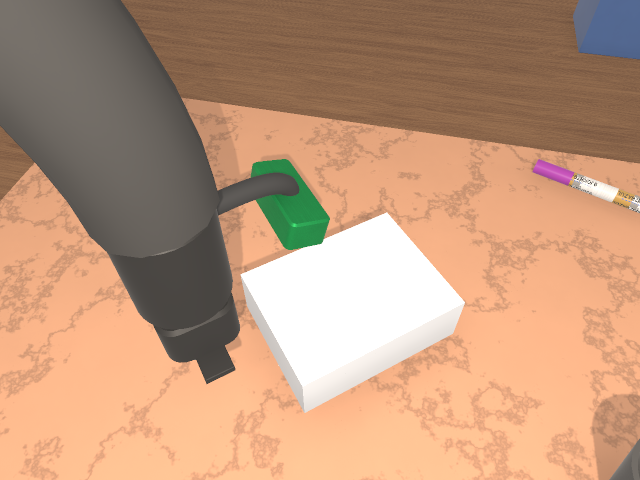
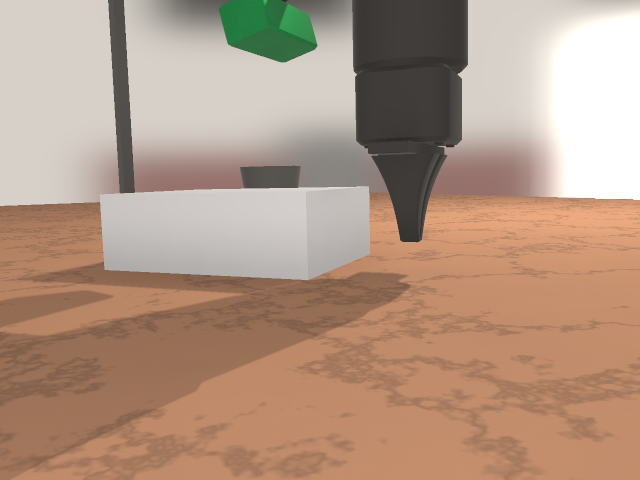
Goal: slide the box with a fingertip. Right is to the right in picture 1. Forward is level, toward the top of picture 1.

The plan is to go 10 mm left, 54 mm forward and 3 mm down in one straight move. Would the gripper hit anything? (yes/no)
no
